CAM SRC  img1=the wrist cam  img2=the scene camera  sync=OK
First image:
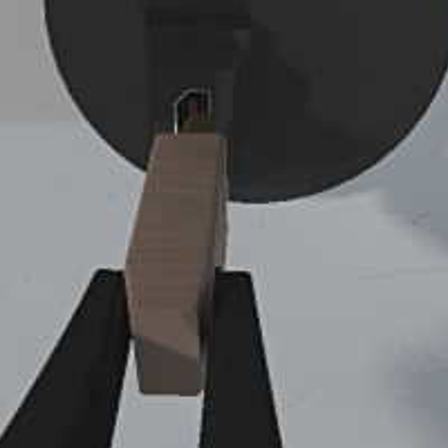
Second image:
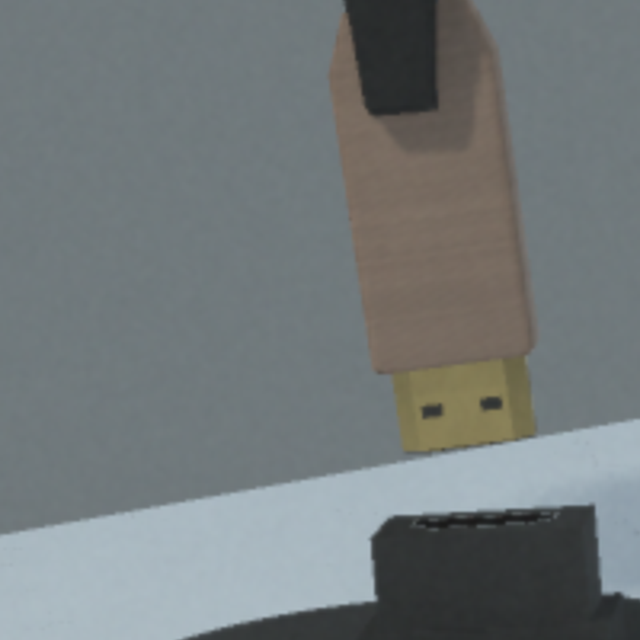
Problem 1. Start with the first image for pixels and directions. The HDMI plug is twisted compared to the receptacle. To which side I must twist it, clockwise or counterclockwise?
Clockwise
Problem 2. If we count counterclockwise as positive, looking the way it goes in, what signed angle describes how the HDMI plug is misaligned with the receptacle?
3°
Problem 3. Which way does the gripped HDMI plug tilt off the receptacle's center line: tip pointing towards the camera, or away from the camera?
Away
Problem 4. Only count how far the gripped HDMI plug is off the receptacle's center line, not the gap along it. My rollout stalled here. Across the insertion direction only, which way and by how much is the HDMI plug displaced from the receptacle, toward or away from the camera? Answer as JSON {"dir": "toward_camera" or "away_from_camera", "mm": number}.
{"dir": "toward_camera", "mm": 1}
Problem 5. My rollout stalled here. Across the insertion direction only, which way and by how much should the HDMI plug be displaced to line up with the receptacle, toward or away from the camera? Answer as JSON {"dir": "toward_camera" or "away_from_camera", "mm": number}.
{"dir": "away_from_camera", "mm": 1}
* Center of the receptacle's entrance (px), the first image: [192, 133]
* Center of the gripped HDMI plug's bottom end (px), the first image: [197, 155]
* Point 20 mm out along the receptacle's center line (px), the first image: [181, 206]
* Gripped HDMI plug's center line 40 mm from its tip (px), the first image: [172, 320]
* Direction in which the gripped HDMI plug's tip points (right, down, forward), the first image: [0.03, -0.66, 0.75]
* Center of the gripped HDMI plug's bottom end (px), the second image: [469, 444]
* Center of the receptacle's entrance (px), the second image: [483, 521]
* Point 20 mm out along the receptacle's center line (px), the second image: [467, 331]
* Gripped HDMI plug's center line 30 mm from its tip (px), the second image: [428, 159]
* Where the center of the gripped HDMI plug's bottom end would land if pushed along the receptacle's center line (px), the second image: [475, 519]
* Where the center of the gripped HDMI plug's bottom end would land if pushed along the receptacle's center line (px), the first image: [201, 128]
